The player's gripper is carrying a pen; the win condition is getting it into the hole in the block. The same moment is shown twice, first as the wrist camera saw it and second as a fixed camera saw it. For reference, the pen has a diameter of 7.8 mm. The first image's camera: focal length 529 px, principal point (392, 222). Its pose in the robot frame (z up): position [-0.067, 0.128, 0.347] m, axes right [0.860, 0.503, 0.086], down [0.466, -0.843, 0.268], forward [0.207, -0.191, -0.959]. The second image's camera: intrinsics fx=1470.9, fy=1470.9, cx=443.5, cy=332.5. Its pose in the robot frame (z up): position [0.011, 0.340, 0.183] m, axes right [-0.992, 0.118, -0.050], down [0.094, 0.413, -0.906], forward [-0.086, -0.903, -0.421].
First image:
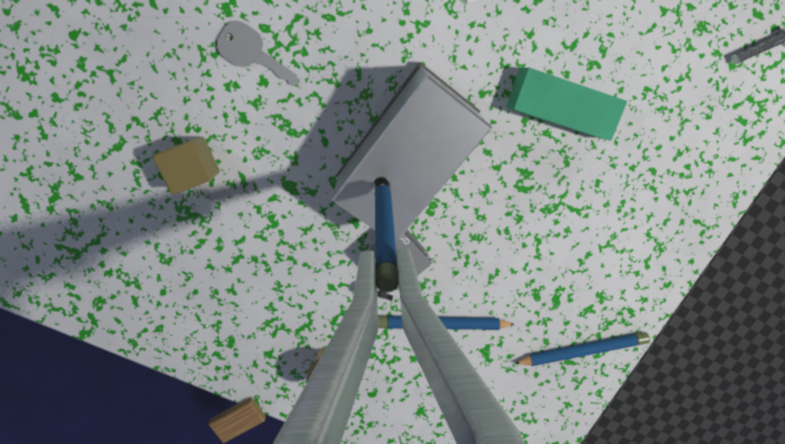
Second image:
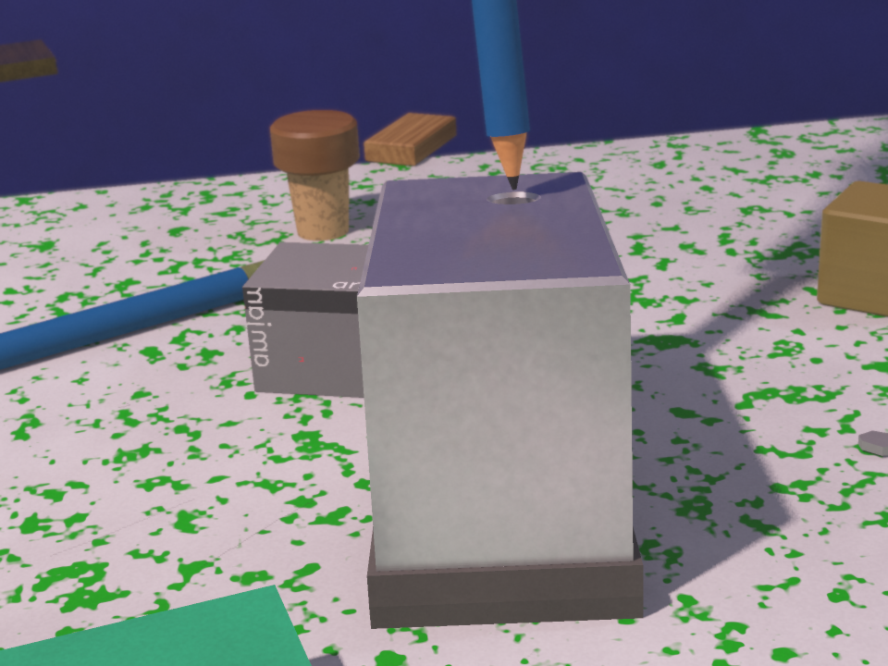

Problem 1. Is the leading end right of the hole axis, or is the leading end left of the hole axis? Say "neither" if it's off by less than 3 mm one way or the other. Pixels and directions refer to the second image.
neither

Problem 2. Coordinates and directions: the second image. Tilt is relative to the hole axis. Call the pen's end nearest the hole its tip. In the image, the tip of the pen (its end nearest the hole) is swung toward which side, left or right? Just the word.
right

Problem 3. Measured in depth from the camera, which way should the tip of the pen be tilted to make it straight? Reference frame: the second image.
Away from the camera

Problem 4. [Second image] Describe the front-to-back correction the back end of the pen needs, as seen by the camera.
Leaning toward the camera

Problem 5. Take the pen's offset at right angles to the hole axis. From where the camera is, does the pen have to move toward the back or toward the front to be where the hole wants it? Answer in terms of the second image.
back
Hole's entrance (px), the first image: (381, 185)
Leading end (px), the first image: (382, 184)
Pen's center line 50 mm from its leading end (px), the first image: (384, 231)
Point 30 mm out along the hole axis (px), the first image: (380, 205)
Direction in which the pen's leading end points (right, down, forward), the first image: [-0.04, -0.44, 0.90]
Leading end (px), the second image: (514, 189)
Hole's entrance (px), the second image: (513, 198)
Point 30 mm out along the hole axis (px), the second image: (507, 29)
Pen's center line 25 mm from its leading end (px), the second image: (499, 48)
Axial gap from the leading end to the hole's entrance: 2 mm
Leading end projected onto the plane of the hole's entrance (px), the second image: (514, 199)
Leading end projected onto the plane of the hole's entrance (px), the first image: (382, 183)
